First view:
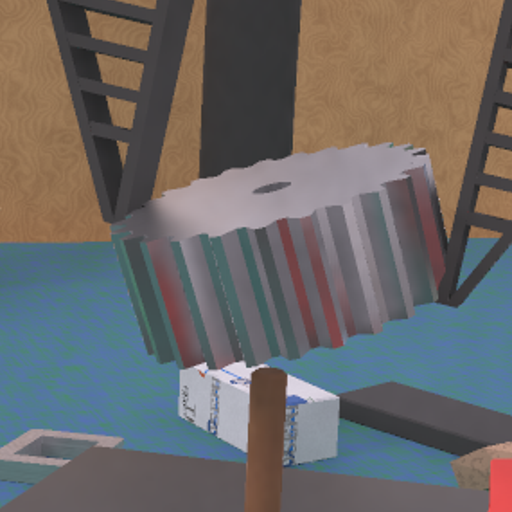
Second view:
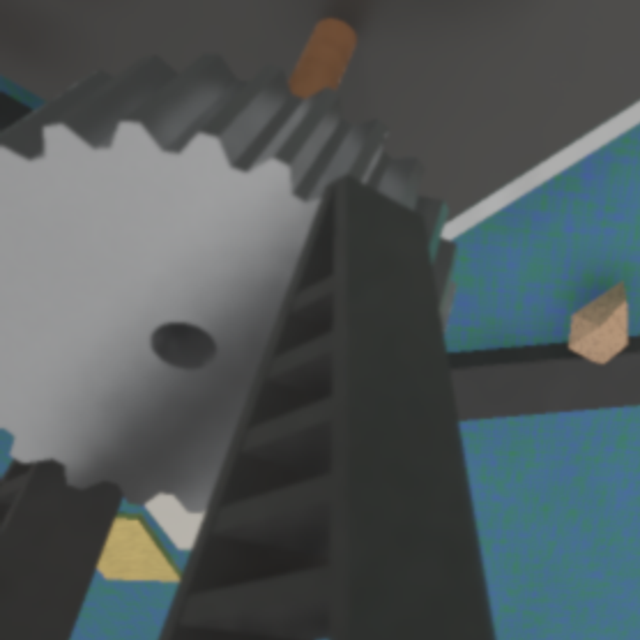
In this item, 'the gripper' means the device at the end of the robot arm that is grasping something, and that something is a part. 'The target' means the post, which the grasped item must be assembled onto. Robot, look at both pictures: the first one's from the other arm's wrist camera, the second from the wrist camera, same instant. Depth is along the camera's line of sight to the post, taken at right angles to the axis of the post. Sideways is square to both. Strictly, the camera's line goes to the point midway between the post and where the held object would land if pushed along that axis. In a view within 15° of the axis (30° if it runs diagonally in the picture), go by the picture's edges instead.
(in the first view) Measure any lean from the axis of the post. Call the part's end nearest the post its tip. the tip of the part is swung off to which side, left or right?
right

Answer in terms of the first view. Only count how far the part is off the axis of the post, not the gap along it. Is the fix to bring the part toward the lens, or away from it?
Toward the lens, 1.4 mm.

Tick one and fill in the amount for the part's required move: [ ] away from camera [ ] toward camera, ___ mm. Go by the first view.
Toward camera, 1.4 mm

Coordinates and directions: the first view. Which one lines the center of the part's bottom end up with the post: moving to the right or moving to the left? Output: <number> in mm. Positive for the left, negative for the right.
5.0

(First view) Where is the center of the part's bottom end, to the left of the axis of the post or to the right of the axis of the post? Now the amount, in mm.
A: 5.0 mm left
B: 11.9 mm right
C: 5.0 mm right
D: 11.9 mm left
C

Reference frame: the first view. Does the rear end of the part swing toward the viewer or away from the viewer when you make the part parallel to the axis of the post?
away

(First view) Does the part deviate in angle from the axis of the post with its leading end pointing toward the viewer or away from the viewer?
away
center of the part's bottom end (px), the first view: (302, 303)
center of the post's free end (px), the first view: (269, 370)
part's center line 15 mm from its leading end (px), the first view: (280, 220)
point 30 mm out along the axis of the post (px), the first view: (277, 196)
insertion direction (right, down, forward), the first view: [-0.08, 0.98, 0.17]
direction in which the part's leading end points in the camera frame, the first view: [0.19, 0.93, 0.31]
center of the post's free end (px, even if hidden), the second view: (276, 163)
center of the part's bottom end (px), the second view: (247, 250)
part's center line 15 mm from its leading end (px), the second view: (204, 316)
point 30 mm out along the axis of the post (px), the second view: (193, 342)
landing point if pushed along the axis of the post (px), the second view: (275, 189)
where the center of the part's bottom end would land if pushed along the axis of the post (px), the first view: (298, 369)

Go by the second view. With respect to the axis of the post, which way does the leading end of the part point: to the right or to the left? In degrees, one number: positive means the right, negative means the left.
5
